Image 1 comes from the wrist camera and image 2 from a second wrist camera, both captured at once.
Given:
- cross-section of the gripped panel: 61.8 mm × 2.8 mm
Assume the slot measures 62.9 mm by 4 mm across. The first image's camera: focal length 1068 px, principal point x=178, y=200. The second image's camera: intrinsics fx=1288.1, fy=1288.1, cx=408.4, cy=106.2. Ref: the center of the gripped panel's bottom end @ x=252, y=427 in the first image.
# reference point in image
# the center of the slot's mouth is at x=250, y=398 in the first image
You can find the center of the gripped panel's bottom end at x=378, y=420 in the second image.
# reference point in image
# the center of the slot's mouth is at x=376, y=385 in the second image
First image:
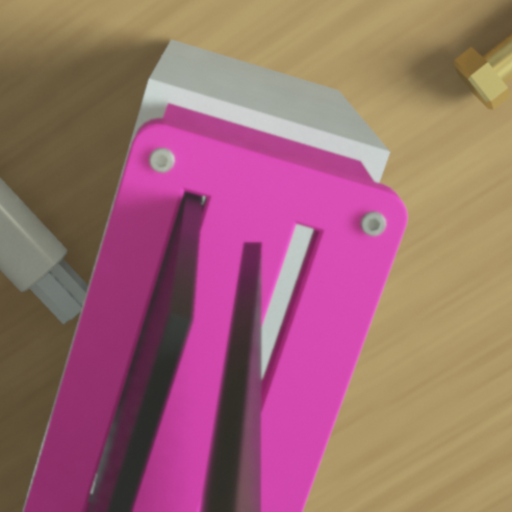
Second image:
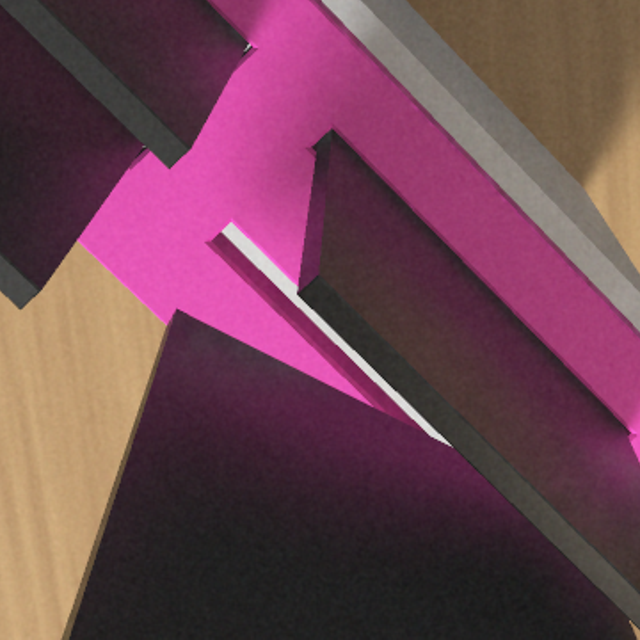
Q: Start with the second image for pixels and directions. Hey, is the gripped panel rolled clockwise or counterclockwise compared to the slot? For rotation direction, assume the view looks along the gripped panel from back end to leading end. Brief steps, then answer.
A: Across its leading end, its midline runs from x=171, y=317 to x=574, y=518
Matched to the slot, that would run from x=214, y=261 to x=532, y=570
So it's rolled about 17° counterclockwise
=> Counterclockwise

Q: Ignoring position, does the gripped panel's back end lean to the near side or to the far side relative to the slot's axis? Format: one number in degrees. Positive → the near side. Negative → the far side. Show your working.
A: If it were straight, the gripped panel would be seen about 25° from end-on
It's seen about 23° from end-on
Its back end leans 25 - 23 = 2° to the near side, so its leading end points to the far side
=> 2

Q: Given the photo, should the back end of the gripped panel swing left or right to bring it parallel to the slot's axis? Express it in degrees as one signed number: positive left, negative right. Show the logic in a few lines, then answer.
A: Leading end at x=378, y=420
30 mm back along its center line: x=392, y=526
If it were straight, that would be at x=381, y=538
The difference has a component of 11.1 px right
At about 8.99 px/mm, that's 11.1 / 8.99 = 1.2 mm
Its back end leans asin(1.2 / 30) = 2° that way, so its leading end points left
=> 2

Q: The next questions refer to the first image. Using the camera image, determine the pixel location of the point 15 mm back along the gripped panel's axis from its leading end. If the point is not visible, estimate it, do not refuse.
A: x=249, y=470

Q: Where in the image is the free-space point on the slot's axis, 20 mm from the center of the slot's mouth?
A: x=254, y=451

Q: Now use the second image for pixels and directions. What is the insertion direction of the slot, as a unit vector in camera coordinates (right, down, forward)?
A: [-0.04, -0.20, 0.98]

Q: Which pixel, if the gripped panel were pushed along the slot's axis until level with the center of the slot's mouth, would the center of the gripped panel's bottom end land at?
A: x=376, y=385

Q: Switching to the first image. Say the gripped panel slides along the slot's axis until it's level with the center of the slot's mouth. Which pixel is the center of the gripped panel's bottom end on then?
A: x=250, y=398

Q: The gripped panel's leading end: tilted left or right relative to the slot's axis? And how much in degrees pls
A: 3° right

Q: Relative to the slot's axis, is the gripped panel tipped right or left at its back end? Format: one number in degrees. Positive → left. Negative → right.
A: 3
